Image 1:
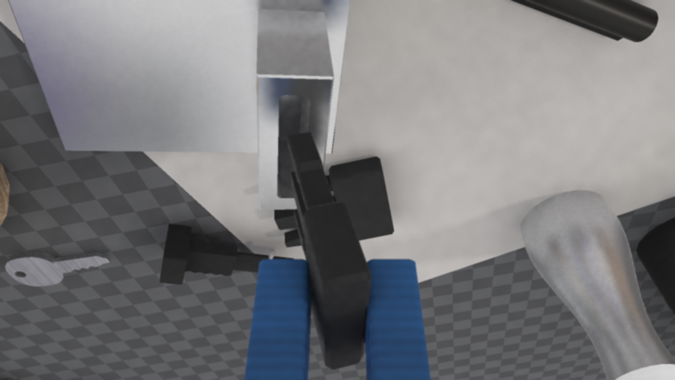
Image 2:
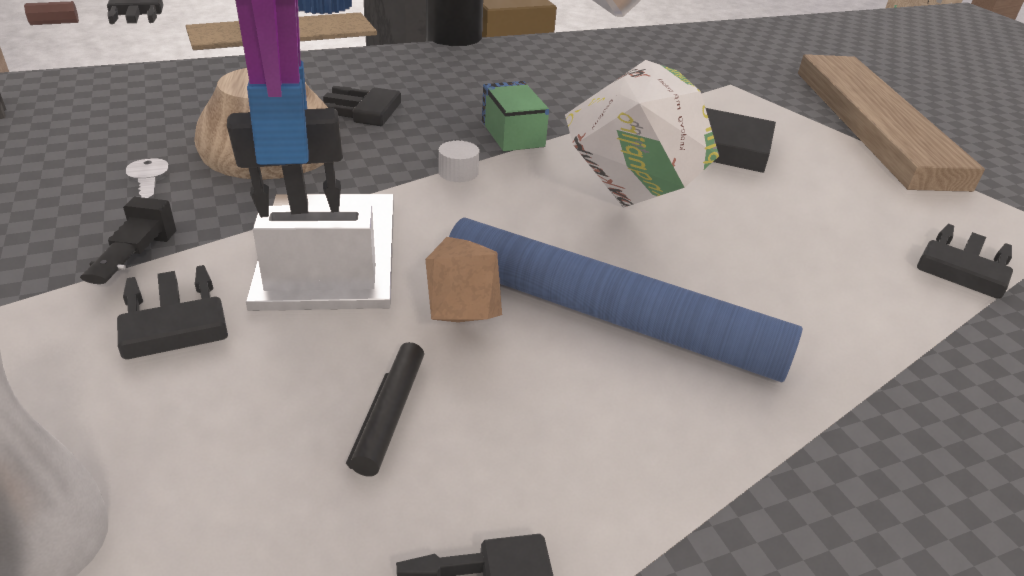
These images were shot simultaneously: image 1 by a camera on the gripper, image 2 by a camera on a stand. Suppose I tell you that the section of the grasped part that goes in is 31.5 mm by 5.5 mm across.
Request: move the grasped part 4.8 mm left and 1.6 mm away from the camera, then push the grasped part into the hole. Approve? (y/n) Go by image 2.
No. That move goes the wrong way. Swing the grasped part's tail end 2° right and 9° away from the camera, pivoting on its leading end. Roll it 6° clockwise, as seen from its tail end. Move the grasped part 4.8 mm right and 1.6 mm away from the camera. Then guide it straight in.
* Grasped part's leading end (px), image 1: [302, 177]
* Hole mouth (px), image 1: [292, 151]
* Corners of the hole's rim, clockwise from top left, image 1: [279, 94], [310, 95], [302, 198], [276, 198]
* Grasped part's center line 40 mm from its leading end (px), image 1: [345, 326]
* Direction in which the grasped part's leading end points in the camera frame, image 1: [-0.25, -0.72, 0.64]
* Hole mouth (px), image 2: [314, 216]
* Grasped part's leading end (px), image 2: [300, 209]
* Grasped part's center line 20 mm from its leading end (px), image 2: [292, 166]
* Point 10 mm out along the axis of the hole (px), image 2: [311, 193]
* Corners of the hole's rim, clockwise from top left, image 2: [270, 211], [359, 211], [358, 221], [267, 221]
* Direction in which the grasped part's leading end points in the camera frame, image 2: [-0.07, 0.68, 0.73]
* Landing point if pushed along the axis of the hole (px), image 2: [301, 219]
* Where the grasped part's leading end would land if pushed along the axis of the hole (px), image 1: [301, 165]
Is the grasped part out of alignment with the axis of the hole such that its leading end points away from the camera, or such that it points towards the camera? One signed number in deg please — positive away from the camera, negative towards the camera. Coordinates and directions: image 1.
-1
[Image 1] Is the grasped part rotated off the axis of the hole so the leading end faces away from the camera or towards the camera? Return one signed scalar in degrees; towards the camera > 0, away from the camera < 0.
1
